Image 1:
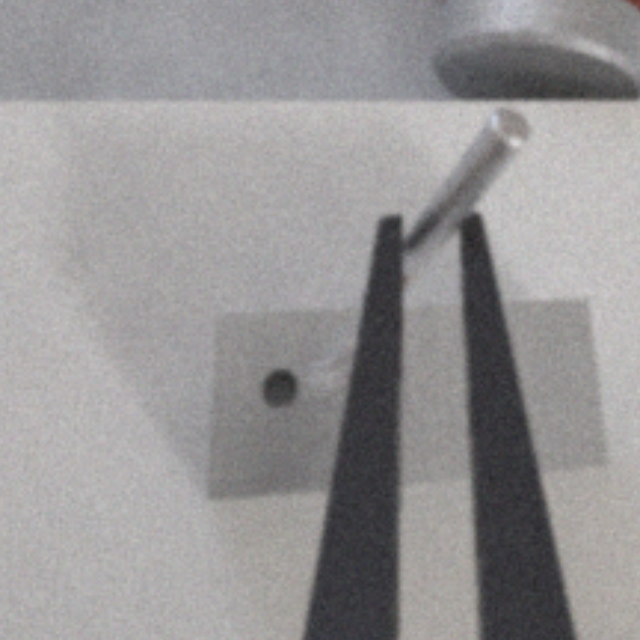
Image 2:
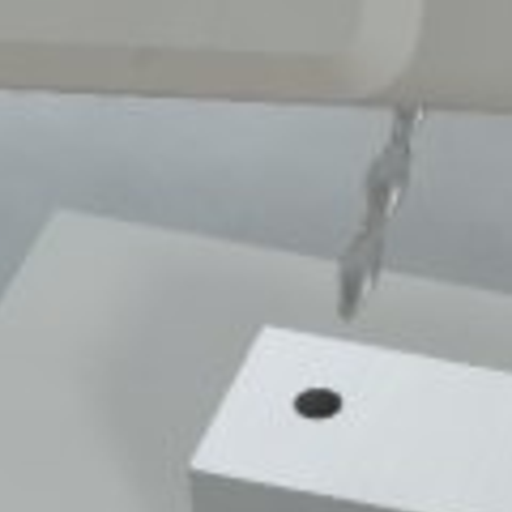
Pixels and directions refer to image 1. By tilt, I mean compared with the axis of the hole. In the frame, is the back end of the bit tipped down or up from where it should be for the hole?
up
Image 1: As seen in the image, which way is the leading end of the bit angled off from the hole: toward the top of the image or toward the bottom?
bottom
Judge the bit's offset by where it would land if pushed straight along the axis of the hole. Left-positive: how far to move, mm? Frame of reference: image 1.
4.6 mm
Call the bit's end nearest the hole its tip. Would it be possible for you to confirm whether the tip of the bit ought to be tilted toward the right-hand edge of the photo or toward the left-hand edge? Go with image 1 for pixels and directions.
It ought to be tilted toward the right-hand edge.
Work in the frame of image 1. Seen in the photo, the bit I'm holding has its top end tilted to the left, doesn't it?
No
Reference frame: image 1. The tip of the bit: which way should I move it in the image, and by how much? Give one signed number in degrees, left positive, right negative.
-12°
